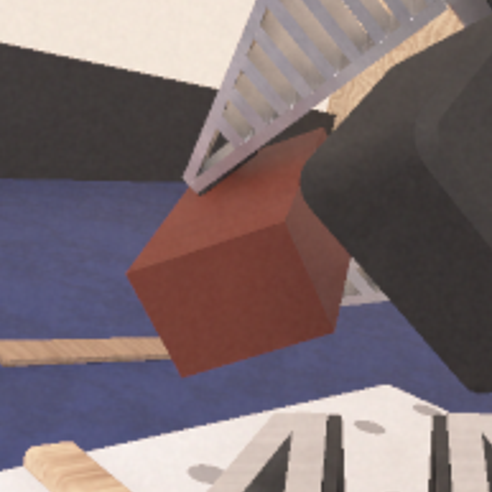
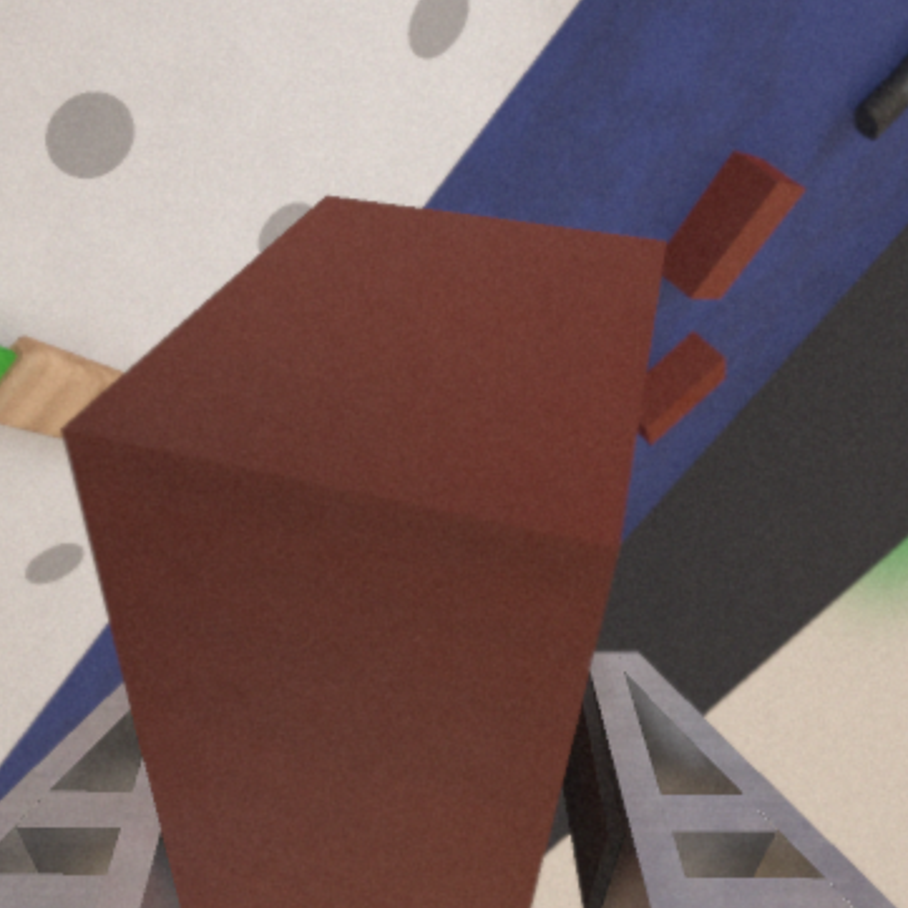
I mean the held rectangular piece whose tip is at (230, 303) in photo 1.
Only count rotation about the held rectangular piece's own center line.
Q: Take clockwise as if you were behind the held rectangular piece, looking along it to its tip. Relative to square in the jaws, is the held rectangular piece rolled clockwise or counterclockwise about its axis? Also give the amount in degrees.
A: 17.0° counterclockwise
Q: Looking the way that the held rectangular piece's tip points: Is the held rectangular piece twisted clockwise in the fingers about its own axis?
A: no
